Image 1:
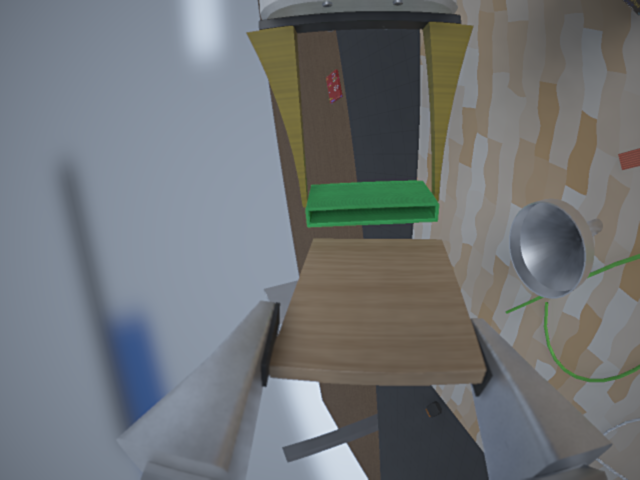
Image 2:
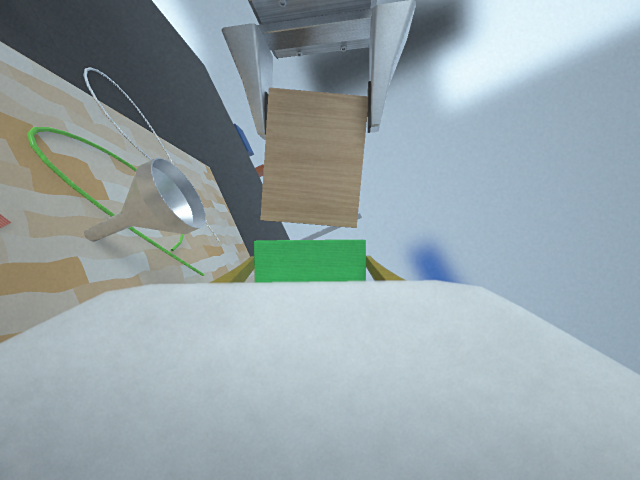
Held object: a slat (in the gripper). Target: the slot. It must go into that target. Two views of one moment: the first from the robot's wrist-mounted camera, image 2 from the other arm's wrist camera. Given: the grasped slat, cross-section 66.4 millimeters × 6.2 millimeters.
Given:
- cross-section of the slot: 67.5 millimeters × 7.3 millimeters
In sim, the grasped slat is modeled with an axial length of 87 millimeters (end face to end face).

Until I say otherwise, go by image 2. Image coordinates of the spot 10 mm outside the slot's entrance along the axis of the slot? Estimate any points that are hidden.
(310, 224)

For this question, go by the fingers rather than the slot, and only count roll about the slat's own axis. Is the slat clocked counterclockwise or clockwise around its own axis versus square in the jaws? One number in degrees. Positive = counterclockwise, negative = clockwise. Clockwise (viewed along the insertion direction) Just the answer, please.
9

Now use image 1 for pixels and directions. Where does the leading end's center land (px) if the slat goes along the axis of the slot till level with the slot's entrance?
(375, 234)

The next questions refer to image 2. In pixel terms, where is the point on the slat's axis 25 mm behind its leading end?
(311, 188)

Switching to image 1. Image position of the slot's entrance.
(373, 215)

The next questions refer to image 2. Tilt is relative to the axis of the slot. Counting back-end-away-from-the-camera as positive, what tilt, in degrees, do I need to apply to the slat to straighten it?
2 degrees

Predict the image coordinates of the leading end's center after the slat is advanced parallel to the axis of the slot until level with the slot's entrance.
(309, 239)

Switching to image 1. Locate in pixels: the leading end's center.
(377, 244)

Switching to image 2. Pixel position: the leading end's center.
(308, 224)

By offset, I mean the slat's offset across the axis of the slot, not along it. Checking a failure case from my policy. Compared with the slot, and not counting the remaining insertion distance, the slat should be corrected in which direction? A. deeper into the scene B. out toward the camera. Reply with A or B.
B

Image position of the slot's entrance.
(310, 240)

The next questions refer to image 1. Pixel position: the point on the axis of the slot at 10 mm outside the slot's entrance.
(375, 223)

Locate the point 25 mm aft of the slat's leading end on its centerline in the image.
(377, 269)

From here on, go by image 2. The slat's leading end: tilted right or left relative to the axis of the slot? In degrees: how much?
5 degrees left

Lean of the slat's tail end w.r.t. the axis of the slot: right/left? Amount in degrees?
5 degrees right

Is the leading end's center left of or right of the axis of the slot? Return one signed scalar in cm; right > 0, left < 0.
-0.1

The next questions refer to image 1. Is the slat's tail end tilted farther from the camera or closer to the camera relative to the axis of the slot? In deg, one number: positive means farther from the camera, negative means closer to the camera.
-3

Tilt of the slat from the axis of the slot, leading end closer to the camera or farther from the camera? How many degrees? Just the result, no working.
3 degrees farther
